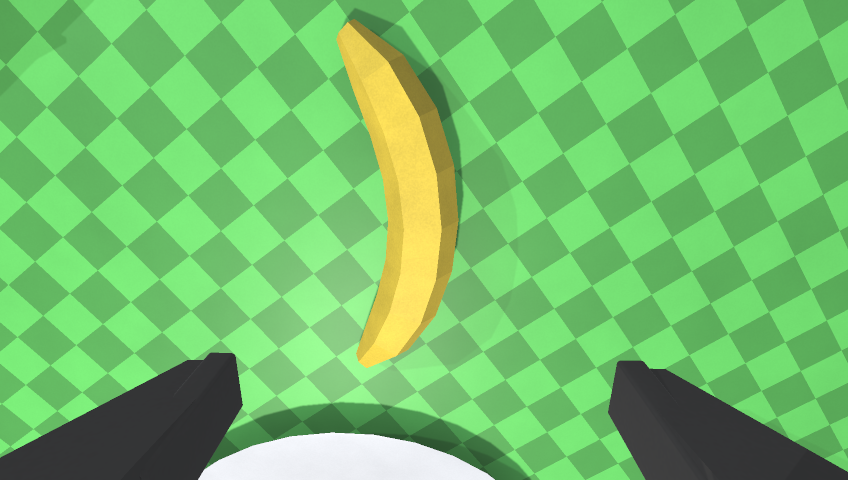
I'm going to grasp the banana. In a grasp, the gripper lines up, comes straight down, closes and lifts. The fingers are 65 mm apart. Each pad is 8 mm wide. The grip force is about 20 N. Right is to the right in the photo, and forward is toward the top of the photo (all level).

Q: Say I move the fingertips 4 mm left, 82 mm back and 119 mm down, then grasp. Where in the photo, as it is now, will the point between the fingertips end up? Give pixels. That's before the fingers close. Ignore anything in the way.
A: (418, 369)

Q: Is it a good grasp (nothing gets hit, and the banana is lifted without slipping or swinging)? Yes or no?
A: No

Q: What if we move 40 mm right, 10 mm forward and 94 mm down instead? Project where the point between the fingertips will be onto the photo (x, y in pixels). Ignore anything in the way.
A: (535, 200)

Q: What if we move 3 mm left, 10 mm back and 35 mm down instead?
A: (416, 328)

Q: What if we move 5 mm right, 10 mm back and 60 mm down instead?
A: (444, 287)

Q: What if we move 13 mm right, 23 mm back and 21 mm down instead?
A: (480, 410)

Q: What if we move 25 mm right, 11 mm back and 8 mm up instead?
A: (574, 467)
